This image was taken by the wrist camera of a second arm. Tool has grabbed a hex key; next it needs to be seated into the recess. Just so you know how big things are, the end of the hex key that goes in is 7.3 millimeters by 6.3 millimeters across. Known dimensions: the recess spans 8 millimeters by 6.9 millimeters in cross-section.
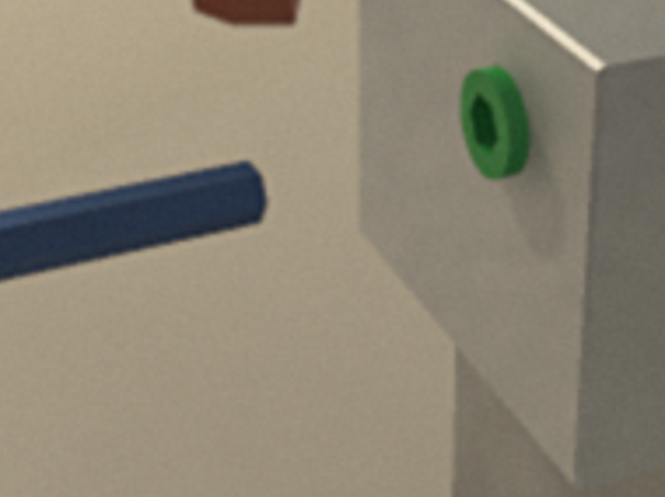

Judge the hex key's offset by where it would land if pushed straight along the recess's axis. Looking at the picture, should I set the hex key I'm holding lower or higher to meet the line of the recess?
higher
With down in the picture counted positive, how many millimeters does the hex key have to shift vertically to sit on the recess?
-2.5 mm
